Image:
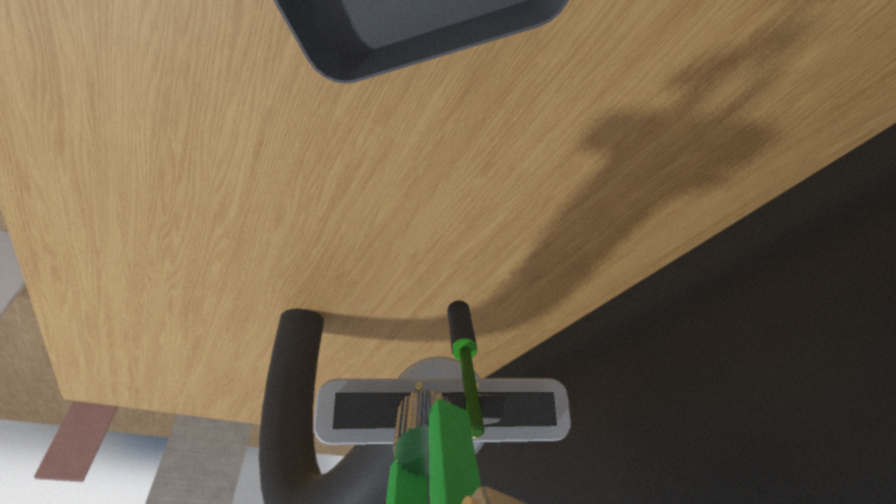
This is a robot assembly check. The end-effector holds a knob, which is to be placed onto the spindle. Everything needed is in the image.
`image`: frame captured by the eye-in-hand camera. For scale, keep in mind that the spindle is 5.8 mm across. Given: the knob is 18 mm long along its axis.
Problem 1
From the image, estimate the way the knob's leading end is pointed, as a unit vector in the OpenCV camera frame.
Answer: [-0.03, -0.31, 0.95]
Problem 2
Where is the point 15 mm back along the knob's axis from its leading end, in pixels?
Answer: (425, 445)
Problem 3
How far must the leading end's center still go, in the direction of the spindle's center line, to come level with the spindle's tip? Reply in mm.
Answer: 2.9 mm
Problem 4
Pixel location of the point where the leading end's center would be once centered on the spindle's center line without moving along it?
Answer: (478, 439)
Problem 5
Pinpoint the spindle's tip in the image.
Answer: (477, 433)
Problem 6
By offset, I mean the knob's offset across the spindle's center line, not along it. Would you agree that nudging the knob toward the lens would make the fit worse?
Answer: Yes
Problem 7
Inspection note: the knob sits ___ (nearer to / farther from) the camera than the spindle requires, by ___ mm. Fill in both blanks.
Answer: Nearer to, 13.4 mm
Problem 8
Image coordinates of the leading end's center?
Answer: (426, 413)
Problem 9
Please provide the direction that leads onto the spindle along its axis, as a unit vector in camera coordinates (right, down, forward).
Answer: [-0.05, -0.34, 0.94]
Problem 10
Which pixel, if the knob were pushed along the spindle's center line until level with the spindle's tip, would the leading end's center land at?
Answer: (426, 408)
